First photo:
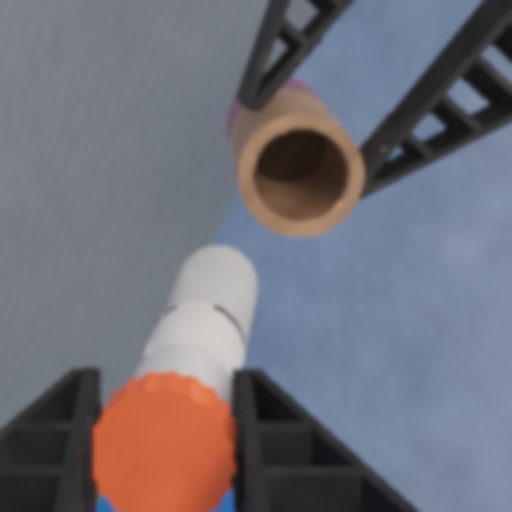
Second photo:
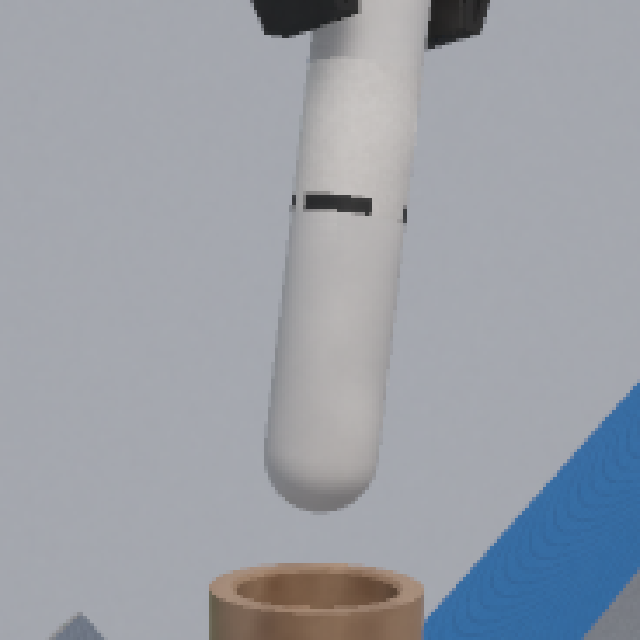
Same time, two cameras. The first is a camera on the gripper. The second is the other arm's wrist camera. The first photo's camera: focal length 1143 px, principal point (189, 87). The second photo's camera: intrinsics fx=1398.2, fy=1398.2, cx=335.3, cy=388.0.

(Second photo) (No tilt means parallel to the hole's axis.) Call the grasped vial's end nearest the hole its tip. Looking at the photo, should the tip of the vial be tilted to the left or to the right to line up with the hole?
To the right.

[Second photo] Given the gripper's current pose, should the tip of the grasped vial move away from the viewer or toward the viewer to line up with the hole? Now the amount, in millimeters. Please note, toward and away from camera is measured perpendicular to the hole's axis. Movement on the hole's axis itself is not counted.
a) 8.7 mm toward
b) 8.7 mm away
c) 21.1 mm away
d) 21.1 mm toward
d

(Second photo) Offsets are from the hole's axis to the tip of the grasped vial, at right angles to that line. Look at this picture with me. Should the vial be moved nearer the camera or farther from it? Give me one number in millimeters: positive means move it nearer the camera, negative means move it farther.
+21.1 mm
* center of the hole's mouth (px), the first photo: (301, 176)
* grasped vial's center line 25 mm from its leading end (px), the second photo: (339, 293)

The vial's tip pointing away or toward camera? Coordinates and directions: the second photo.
toward

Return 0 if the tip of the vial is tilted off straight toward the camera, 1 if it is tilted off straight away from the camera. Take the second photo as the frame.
0
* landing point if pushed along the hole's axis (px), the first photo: (220, 267)
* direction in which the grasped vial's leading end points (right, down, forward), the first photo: [0.12, -0.14, 0.98]
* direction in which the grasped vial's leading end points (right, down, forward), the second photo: [-0.11, 0.99, 0.01]
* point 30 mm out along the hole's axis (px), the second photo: (321, 284)
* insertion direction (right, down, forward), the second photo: [-0.02, 1.00, 0.09]
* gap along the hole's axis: 3.7 mm
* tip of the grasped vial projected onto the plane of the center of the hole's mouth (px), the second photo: (314, 542)
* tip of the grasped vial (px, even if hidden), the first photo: (221, 274)
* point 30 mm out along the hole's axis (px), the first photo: (322, 221)
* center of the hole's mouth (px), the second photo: (316, 586)
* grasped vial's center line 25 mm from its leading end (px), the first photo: (204, 325)
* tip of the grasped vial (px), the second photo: (314, 511)

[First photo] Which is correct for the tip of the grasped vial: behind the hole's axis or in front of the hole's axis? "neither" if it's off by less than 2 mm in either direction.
behind

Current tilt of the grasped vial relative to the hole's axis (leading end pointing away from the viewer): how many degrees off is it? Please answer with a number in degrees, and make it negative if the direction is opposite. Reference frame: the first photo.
2

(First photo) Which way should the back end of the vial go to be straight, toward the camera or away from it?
Away from the camera, by 2°.
